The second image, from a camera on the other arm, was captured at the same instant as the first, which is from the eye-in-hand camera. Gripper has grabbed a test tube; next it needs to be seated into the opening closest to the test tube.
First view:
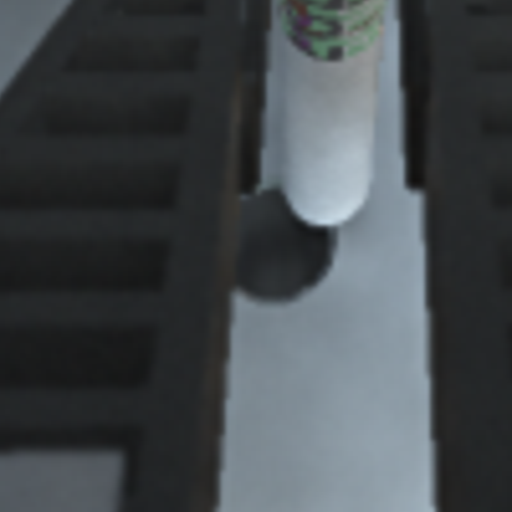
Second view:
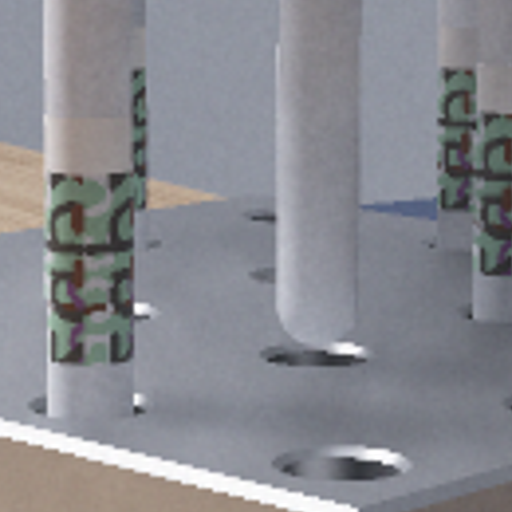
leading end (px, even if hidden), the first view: x=326, y=192
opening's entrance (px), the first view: x=274, y=240
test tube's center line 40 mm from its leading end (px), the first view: x=331, y=44
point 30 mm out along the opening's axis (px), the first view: x=271, y=139
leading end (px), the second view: x=317, y=344
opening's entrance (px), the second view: x=316, y=354
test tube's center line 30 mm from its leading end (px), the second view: x=319, y=55
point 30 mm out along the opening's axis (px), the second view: x=318, y=73
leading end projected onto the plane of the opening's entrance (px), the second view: x=317, y=367
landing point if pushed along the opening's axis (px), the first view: x=325, y=200
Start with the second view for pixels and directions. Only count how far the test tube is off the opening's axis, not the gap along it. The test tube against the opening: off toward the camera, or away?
toward the camera
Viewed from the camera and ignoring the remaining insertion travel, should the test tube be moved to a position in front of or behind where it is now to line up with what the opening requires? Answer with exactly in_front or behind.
behind
